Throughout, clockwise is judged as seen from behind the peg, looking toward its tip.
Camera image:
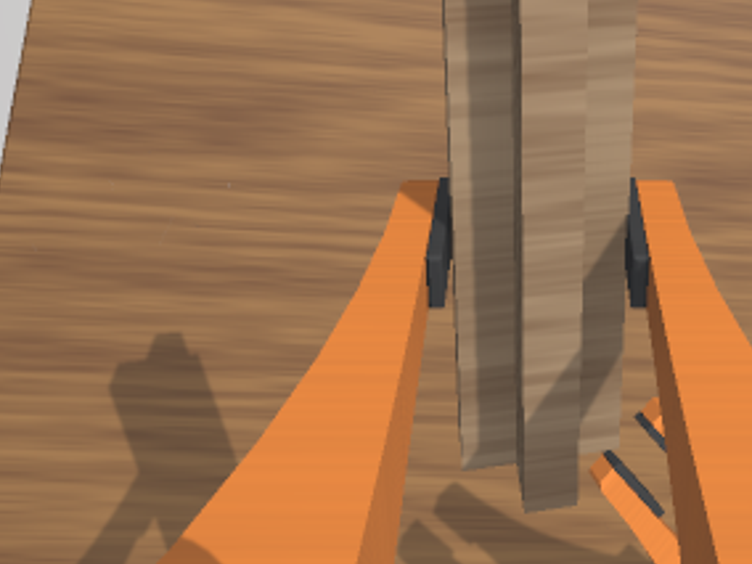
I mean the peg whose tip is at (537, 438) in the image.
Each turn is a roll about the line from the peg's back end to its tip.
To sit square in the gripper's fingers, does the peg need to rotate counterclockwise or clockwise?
clockwise
